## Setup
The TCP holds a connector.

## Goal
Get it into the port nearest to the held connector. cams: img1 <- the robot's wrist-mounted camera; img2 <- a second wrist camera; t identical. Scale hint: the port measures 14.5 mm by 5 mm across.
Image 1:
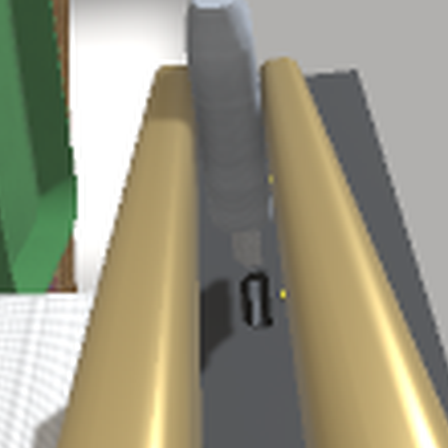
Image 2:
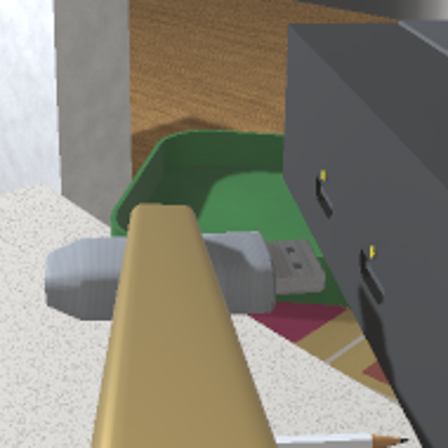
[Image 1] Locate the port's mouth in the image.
[255, 299]
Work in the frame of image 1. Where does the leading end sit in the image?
[247, 241]
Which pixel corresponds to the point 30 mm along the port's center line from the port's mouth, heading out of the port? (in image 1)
[235, 157]
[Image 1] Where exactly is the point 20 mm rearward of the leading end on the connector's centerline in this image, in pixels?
[234, 145]
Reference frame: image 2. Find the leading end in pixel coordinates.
[316, 267]
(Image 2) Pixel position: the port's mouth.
[371, 278]
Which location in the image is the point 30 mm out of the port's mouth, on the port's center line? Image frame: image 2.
[199, 289]
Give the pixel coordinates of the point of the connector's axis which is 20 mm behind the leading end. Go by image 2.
[204, 273]
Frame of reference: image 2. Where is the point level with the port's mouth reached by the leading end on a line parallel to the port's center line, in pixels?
[361, 264]
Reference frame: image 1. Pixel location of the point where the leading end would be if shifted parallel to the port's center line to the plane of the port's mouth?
[252, 277]
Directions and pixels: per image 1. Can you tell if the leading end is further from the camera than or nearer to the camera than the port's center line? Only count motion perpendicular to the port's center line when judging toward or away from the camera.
Further
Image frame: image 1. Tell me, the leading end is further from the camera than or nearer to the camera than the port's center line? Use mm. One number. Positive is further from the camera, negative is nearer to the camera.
+5.9
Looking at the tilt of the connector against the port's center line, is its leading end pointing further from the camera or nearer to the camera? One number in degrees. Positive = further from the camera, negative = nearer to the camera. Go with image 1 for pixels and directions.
0
